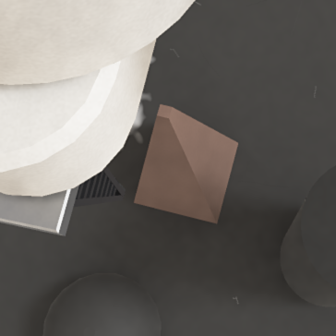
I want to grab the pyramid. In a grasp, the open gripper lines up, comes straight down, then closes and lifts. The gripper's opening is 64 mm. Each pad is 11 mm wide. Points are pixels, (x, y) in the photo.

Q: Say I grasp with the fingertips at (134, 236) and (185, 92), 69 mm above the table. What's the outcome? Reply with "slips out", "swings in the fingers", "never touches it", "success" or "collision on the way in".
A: success
